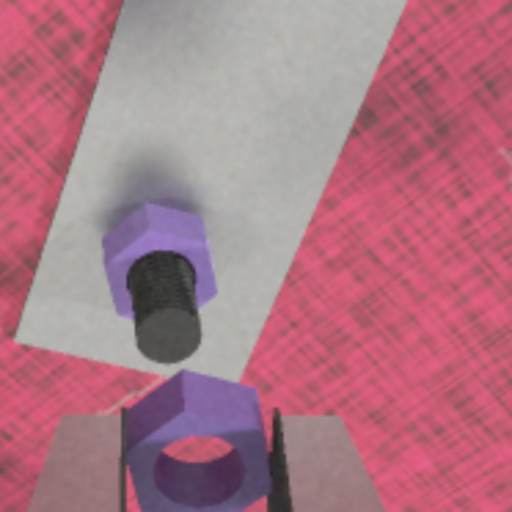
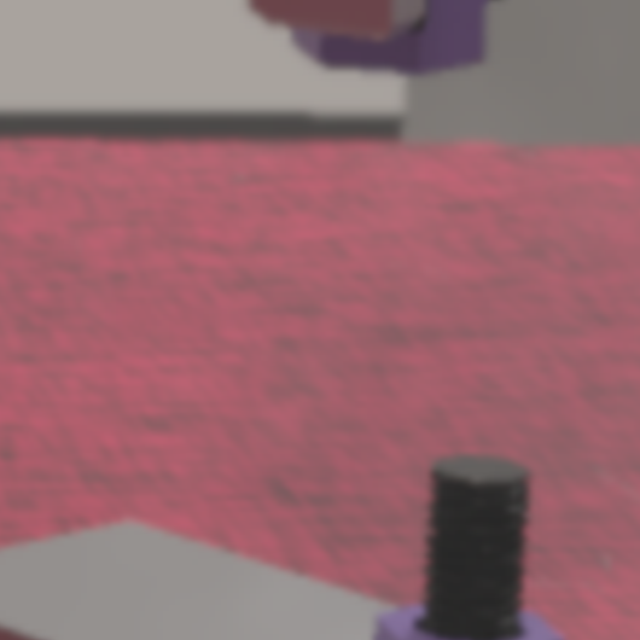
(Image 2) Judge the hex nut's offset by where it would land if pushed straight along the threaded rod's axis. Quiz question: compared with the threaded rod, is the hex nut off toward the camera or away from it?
Away from it
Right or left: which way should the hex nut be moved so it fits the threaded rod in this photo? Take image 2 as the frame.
right
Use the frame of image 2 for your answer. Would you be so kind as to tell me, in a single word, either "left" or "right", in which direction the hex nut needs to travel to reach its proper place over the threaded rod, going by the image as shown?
right
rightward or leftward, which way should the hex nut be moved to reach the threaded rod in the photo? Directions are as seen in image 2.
rightward
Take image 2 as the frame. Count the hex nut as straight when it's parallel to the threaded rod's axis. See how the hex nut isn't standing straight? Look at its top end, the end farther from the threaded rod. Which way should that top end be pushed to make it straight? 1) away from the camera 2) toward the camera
1
